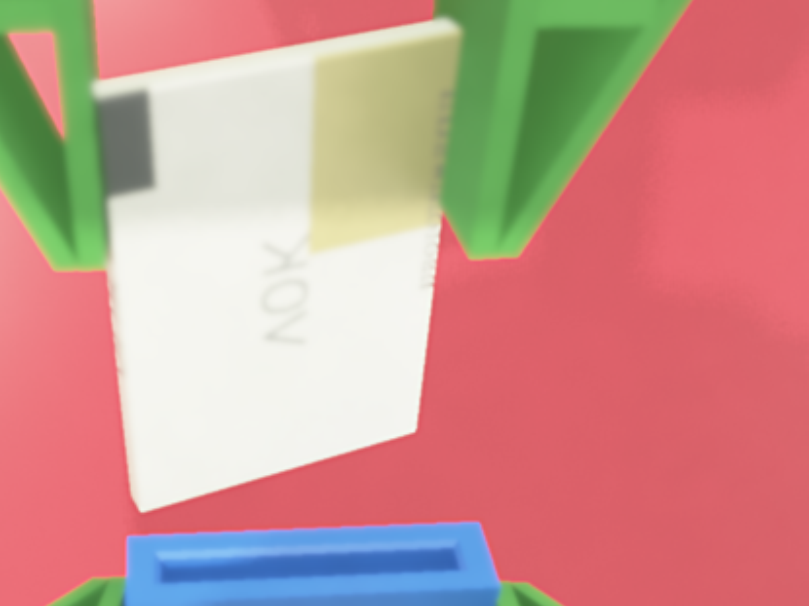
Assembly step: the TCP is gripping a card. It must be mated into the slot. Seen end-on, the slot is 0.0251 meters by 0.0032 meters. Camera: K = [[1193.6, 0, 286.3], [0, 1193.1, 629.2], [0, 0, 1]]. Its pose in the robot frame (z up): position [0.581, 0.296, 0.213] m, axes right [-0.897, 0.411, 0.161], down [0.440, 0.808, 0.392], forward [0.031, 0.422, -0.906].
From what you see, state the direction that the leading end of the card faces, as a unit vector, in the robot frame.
[0.33, 0.85, -0.42]
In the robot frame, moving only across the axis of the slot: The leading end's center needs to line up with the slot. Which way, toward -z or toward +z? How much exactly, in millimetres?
+z, 2 mm
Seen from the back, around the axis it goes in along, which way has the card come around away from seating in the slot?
Counterclockwise
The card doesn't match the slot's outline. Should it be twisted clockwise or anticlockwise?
clockwise
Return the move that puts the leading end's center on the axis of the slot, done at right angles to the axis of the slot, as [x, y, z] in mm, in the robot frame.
[-2.0, 1.7, 2.2]
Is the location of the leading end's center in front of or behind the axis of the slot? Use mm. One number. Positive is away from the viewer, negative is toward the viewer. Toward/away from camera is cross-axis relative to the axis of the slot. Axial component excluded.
2
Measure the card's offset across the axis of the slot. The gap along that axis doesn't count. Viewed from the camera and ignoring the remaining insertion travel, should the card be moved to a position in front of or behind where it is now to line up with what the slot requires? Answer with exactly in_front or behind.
in_front
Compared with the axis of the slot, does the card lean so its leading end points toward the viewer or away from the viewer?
Away
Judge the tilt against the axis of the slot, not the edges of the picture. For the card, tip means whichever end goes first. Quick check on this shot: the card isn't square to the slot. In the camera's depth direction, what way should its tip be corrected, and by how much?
Toward the camera, 5°
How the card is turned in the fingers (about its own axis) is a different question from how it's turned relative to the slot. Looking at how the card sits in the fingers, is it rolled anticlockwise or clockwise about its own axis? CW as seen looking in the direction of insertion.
Anticlockwise
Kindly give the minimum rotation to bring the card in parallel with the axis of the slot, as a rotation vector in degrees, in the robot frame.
[5, -2, -1]
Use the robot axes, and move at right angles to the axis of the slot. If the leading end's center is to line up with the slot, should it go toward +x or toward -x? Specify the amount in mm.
-x, 2 mm
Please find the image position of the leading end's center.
(277, 464)
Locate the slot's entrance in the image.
(310, 561)
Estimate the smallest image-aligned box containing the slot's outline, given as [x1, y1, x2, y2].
[159, 543, 461, 580]
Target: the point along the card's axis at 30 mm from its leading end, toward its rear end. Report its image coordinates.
(282, 88)
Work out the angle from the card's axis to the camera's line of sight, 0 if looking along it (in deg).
50 degrees
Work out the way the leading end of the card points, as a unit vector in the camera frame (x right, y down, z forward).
[-0.01, 0.67, 0.75]
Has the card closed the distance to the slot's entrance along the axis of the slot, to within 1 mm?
No
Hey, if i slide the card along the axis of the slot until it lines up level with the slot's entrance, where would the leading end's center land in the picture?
(276, 546)
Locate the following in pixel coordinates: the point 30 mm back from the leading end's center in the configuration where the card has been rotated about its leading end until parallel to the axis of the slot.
(282, 71)
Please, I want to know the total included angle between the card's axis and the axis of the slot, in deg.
5 degrees
